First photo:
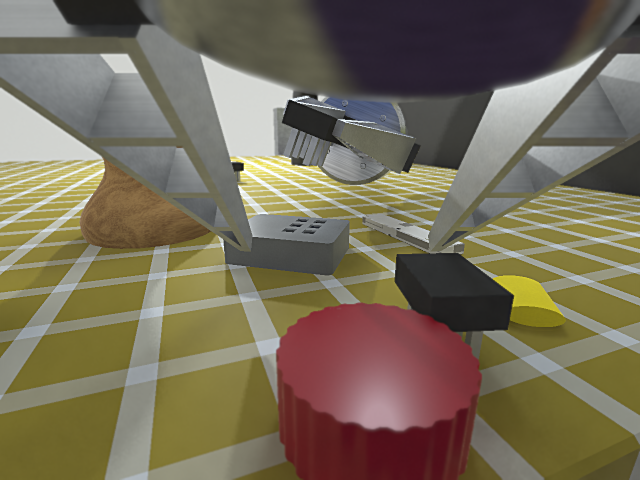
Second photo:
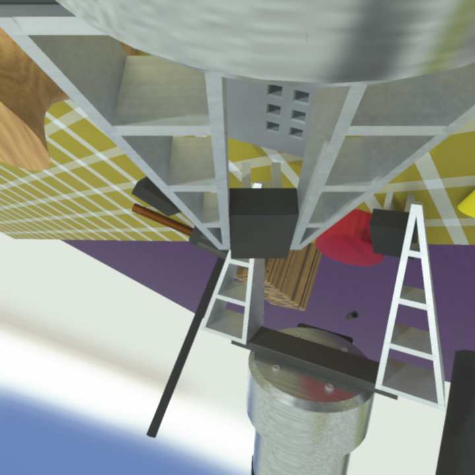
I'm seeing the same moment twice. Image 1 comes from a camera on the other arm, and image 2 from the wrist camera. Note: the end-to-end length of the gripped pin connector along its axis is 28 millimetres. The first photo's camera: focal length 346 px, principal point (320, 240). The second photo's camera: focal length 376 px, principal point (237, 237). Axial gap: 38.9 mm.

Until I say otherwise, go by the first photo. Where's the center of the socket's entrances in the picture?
(305, 225)
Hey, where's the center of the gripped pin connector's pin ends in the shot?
(304, 161)
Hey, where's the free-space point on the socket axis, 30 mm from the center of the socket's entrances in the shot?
(304, 176)
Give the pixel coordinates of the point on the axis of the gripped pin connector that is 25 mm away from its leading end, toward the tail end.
(319, 118)
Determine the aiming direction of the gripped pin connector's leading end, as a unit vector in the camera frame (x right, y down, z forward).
[-0.36, 0.88, 0.30]
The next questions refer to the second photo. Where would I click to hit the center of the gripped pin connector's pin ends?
(259, 182)
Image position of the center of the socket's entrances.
(286, 113)
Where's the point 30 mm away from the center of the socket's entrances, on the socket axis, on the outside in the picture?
(266, 164)
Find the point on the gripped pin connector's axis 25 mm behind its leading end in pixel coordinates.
(261, 233)
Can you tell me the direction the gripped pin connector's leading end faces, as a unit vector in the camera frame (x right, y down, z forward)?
[0.00, -0.88, 0.47]
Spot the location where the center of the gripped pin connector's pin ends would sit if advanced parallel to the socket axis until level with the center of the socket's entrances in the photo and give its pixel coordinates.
(285, 115)
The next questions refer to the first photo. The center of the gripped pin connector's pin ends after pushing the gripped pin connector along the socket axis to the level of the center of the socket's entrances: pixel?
(304, 226)
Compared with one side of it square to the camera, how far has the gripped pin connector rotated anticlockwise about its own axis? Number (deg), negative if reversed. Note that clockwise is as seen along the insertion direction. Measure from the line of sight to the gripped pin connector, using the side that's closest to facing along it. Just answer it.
-18
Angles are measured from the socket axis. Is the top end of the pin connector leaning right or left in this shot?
Right.
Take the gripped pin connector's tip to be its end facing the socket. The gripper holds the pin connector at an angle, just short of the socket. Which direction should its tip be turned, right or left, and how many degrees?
Right, 21 degrees
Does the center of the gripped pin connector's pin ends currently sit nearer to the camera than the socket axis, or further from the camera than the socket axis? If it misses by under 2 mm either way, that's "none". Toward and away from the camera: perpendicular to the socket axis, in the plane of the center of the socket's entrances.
none
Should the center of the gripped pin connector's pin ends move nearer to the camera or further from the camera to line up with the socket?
further
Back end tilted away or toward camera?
toward
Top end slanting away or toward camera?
toward
